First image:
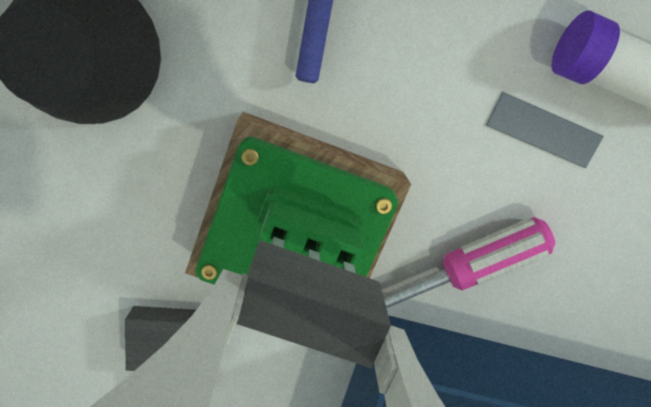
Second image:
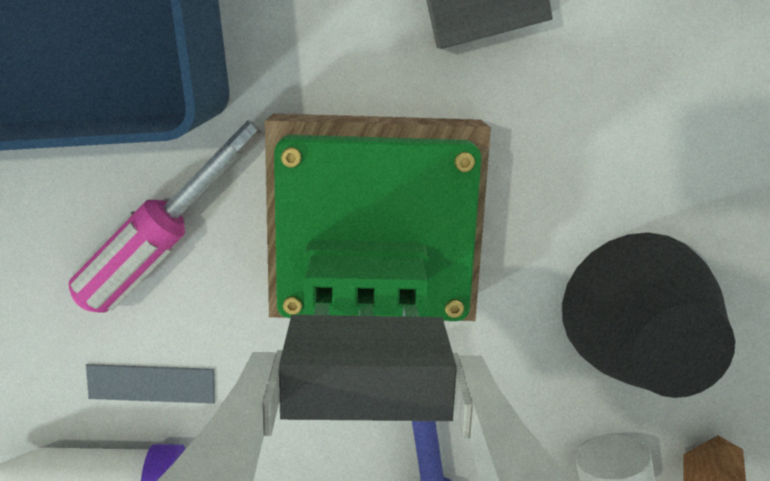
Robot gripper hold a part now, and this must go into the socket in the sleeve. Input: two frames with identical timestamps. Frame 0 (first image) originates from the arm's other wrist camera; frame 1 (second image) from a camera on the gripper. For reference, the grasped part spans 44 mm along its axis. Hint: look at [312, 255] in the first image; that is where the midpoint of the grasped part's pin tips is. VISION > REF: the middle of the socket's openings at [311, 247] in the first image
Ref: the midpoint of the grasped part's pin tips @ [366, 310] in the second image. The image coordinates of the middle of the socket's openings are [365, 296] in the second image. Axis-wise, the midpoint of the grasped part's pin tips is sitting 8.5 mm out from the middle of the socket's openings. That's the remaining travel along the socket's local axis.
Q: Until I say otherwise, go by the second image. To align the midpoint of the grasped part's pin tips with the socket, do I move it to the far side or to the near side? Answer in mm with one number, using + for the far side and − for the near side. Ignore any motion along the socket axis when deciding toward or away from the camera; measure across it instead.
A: -0.5
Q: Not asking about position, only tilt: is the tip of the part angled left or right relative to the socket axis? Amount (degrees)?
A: 0°
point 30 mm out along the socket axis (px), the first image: [312, 286]
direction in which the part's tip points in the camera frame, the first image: [-0.02, -0.30, 0.96]
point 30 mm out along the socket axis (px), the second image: [365, 343]
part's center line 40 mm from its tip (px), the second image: [367, 383]
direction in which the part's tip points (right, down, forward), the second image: [-0.03, -0.30, 0.95]
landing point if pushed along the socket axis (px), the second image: [366, 298]
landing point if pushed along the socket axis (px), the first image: [312, 246]
